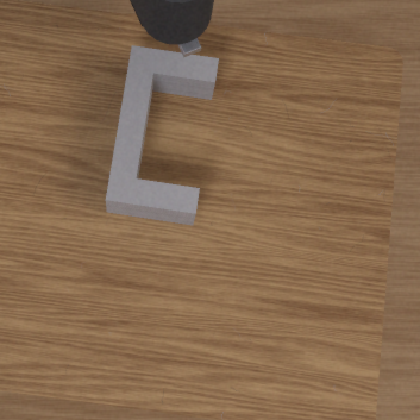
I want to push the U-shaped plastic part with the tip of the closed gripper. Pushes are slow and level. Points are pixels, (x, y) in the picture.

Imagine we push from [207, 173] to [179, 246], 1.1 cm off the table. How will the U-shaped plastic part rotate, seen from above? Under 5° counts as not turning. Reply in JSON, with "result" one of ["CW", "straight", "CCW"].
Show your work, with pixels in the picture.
In the picture, it goes mostly down.
The center of mass is at [150, 134].
The push's line passes right of the center of mass.
Pushing down, right of the center of mass, turns it clockwise.
Answer: {"result": "CW"}
